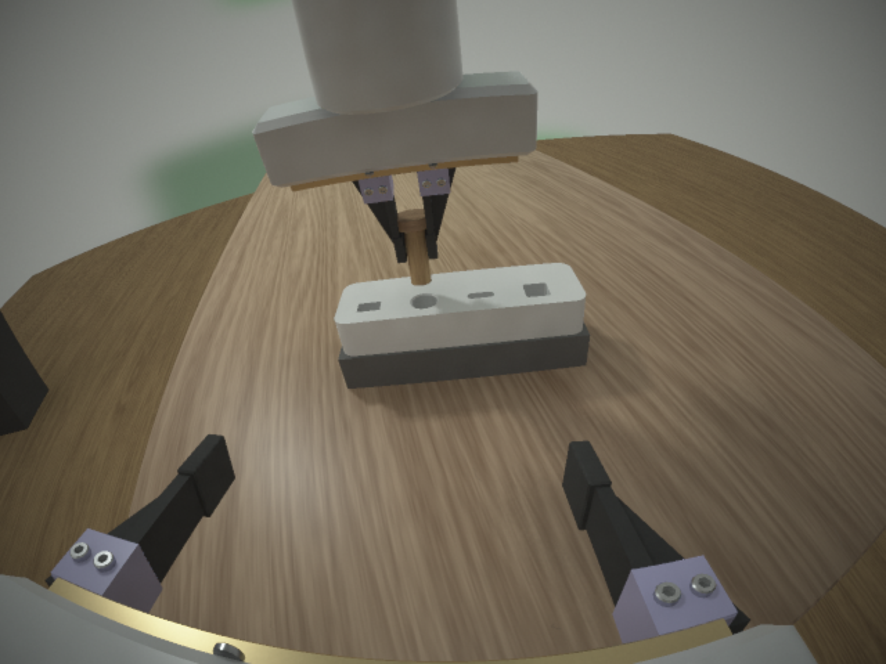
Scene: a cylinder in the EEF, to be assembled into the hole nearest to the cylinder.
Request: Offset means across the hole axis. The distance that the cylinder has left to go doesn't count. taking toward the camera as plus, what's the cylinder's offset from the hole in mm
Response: -6.5 mm
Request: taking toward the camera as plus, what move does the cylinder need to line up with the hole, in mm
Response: +6.5 mm
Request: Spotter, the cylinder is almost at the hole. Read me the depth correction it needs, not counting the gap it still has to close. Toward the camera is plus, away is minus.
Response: +6.5 mm
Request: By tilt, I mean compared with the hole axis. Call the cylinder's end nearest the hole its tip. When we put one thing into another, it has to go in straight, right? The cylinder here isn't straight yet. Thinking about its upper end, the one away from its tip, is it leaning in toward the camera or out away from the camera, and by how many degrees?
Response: Out away from the camera, 4 degrees.
